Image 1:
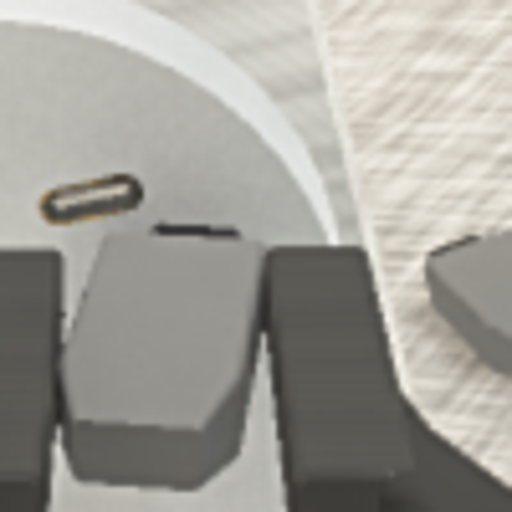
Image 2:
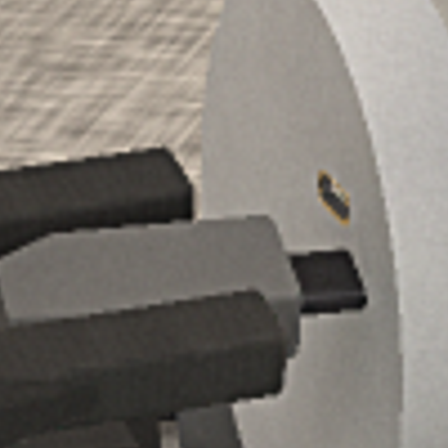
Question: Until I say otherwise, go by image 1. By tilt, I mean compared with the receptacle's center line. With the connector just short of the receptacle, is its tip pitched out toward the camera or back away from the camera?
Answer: Out toward the camera
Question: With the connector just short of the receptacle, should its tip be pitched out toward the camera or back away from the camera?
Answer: Back away from the camera
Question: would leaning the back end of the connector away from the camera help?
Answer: no
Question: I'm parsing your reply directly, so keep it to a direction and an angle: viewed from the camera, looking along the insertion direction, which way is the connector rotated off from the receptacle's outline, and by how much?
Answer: clockwise 15°
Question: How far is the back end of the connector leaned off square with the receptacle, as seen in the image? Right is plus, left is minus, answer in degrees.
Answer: -5°
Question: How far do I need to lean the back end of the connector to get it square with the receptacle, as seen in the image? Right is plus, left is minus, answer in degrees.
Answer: 5°
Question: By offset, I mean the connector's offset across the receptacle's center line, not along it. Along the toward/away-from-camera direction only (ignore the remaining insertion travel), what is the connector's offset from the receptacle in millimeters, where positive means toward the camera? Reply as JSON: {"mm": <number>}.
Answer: {"mm": -2.0}
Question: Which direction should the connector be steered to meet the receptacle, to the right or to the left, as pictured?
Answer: It should be steered to the left.
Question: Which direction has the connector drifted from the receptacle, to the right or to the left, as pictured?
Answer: It has drifted to the right.
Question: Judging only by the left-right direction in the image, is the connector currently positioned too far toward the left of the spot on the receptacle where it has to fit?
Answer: No
